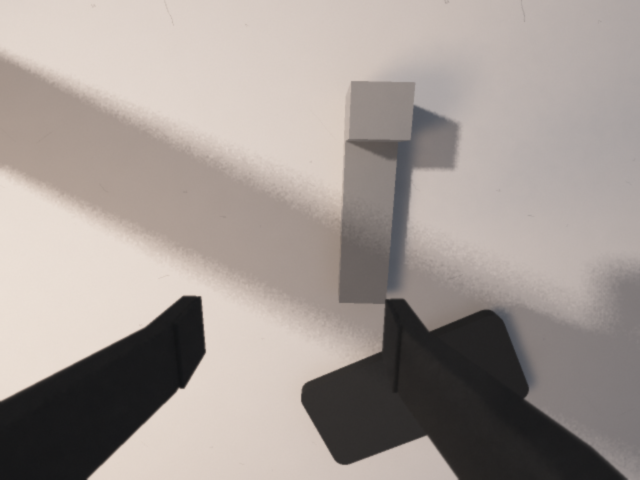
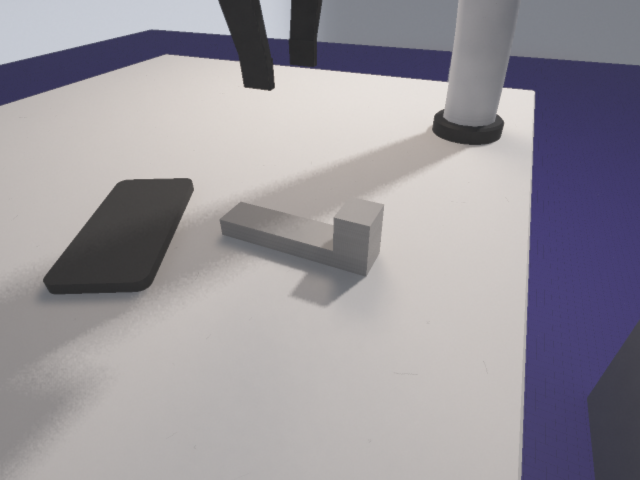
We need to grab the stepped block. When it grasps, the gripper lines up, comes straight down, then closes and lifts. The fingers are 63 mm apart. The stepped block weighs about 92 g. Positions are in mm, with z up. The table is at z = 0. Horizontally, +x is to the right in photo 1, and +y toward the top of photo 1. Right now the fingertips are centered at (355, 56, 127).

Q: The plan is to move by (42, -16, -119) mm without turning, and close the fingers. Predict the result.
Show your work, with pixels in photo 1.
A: Open fingertips: (323, 263) and (414, 264)
Their height above the table: 9 mm
Way in: clear.
The fingers overlap it by 8 mm from their tips.
Width at the pads: 32 mm
Once gripped, the pads press on it head-on.
Weight: about 92 g
Center of mass: (369, 181), 57 mm horizontally from the middle of where it's gripped
The pads can hold that.
Answer: It's held firmly, and lifts cleanly.

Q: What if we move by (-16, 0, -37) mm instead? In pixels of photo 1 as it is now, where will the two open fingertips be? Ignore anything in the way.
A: (196, 285) and (334, 287)

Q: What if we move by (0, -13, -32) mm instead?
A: (231, 315) and (369, 317)
